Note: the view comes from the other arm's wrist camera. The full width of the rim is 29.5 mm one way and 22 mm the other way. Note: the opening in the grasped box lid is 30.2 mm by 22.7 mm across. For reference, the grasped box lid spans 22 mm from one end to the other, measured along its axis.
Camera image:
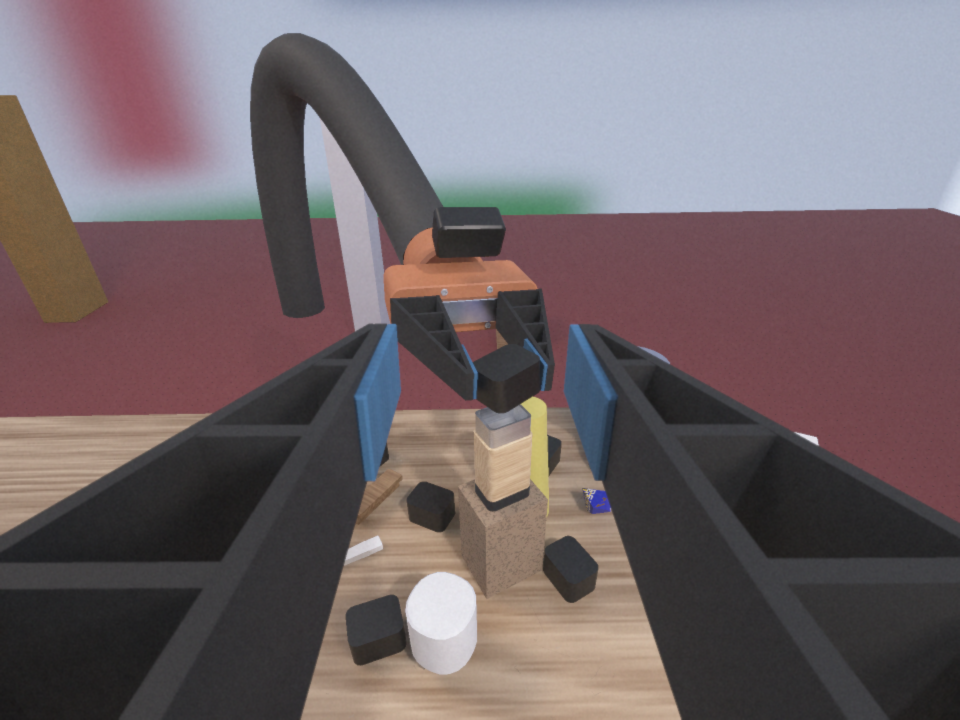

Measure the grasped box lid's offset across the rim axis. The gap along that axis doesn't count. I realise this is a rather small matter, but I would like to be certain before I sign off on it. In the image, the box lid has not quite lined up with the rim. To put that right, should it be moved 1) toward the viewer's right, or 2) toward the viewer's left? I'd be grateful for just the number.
2
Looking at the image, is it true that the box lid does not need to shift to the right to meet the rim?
Yes
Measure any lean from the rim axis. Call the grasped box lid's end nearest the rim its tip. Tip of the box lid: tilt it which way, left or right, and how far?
4° to the left
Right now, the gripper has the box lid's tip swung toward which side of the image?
Right
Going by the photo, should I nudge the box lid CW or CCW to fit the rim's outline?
Nudge it 11° CW.
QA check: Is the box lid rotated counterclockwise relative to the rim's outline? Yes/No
Yes
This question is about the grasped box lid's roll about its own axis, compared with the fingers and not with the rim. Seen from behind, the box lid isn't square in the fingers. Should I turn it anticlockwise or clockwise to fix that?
clockwise
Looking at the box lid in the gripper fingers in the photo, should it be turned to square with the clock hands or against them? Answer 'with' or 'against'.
with
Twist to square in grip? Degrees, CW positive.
+24°
